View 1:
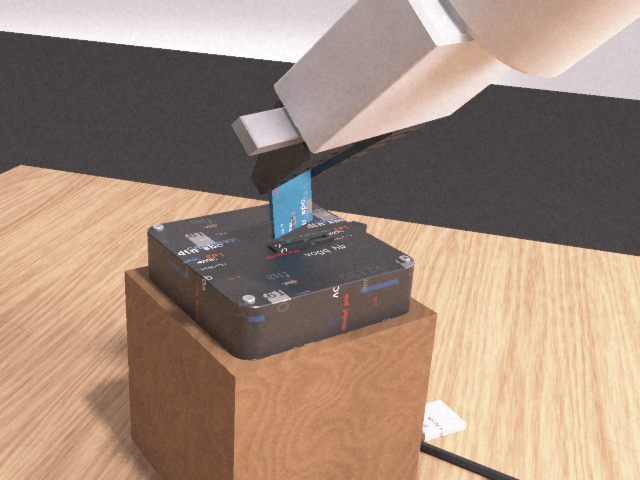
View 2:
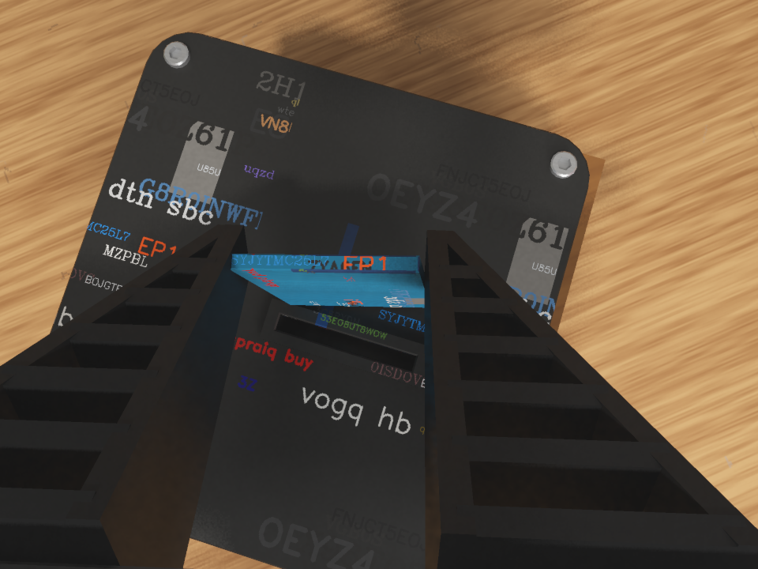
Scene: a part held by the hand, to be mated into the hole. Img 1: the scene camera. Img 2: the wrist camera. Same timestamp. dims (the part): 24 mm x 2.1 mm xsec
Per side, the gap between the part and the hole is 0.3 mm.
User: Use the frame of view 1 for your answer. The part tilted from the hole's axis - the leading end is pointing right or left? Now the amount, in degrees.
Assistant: Right, 5 degrees

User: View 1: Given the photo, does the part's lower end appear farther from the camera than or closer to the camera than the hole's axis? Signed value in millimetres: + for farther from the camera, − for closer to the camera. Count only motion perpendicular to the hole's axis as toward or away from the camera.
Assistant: 6

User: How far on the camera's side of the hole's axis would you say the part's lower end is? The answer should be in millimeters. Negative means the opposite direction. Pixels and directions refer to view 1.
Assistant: -6

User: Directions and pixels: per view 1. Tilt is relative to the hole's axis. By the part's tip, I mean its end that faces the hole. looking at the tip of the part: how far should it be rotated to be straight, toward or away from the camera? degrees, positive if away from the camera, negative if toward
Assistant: -2°

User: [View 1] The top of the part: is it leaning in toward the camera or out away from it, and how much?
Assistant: In toward the camera, 2 degrees

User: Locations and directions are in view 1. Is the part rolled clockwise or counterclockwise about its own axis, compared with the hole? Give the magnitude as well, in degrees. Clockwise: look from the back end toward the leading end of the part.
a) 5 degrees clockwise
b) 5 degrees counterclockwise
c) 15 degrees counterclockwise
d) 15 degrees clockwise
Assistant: c
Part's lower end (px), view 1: (292, 229)
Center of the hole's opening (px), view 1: (301, 240)
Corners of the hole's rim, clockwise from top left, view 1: (274, 245), (323, 234), (327, 236), (278, 247)
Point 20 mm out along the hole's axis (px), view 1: (303, 195)
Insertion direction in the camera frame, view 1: [-0.06, 0.92, 0.39]
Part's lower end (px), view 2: (360, 300)
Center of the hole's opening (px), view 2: (345, 342)
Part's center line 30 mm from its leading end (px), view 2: (326, 265)
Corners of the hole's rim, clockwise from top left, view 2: (280, 314), (416, 355), (411, 371), (275, 329)
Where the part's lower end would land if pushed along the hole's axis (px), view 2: (360, 301)
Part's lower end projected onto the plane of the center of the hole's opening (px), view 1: (292, 234)

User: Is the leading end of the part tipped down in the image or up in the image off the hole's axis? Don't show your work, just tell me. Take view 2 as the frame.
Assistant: Down

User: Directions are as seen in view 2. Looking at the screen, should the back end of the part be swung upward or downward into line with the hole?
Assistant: downward
